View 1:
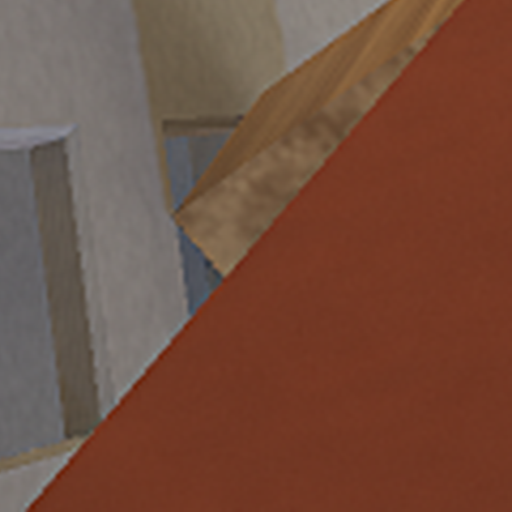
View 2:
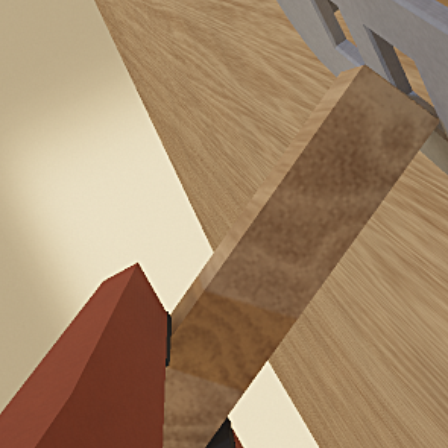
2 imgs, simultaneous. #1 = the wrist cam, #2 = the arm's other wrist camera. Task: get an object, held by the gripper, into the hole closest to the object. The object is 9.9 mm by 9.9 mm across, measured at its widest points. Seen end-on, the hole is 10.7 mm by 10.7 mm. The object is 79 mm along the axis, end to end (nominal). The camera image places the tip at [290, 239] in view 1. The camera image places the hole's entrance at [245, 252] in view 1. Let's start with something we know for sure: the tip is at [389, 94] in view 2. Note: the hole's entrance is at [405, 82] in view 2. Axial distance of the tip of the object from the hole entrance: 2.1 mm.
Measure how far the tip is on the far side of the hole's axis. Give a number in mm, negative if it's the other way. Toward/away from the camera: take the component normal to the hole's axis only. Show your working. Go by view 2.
View 2: tip at [389, 94], hole at [405, 82]
View 1: tip at [290, 239], hole at [245, 252]
Let g be the gap along the axis, d the offset away from view 2's camera, and s the offset downward in view 2
s ≈ 0.0 mm
In view 2 it looks 2.0 mm out along the axis: 0.97 g + 0.22 d = 2.0
In view 1 it looks 0.0 mm across the axis (down is positive): -0.54 d - 0.84 s = 0.0
Solving: g = 2.1 mm, d = 0.0 mm
Answer: 0.0

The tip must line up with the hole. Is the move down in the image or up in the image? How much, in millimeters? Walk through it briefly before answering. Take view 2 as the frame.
Tip at [389, 94], hole at [405, 82]
Gap along the axis ≈ 2.1 mm
Pushed straight in, it lands at [405, 82]
Its miss has a component of 0.0 px up in the image
Scale that way ≈ 9.3 px/mm
Offset = 0.0 / 9.3 = 0.0 mm
Answer: 0.0 mm

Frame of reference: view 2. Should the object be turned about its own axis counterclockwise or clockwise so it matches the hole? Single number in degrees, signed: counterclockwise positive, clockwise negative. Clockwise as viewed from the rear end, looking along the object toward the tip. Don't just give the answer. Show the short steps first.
Across its tip, its midline runs from [352, 67] to [425, 120]
Matched to the hole, that would run from [362, 68] to [414, 118]
So it's rolled about 28° counterclockwise
Answer: -28

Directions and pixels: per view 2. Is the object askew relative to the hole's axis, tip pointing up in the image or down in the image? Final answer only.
Up
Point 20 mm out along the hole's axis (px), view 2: [250, 187]
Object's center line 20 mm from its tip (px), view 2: [281, 245]
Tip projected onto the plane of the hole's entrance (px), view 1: [245, 252]

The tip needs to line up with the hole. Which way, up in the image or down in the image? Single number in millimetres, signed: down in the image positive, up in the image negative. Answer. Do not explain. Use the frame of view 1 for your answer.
0.0
